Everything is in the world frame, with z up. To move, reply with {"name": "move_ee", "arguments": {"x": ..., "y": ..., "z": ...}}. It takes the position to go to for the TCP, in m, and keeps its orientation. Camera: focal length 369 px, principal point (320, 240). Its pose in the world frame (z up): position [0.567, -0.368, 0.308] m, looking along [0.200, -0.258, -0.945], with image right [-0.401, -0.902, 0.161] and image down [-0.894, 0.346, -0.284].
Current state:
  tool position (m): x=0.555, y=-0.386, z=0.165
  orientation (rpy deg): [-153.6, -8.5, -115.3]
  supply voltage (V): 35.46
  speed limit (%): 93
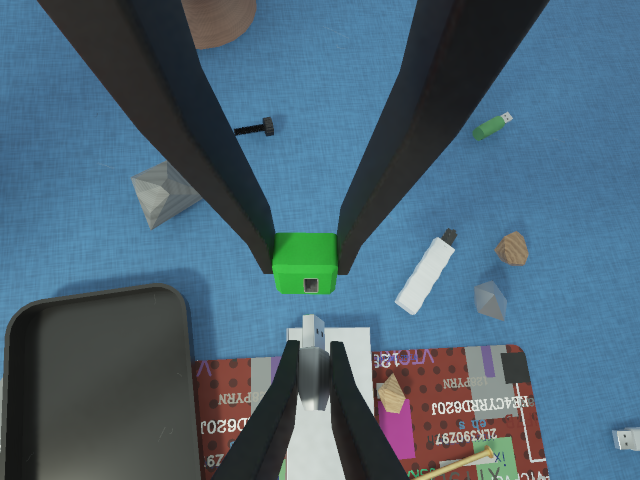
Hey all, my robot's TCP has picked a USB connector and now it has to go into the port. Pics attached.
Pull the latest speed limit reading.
93%

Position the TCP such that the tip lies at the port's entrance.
{"name": "move_ee", "arguments": {"x": 0.567, "y": -0.390, "z": 0.165}}
